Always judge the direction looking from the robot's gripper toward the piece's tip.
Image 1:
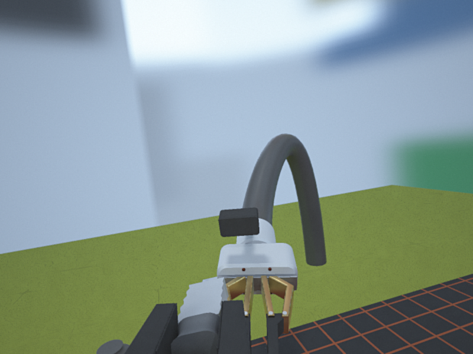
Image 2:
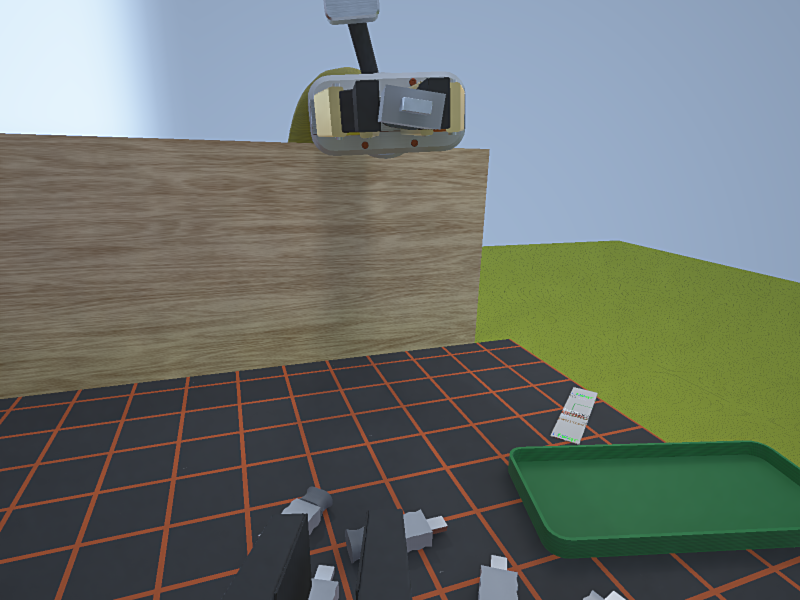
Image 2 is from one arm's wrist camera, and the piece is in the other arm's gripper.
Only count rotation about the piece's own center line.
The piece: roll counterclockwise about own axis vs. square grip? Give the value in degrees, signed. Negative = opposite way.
10.3
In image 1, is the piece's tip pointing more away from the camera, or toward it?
away
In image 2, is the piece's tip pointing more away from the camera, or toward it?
toward
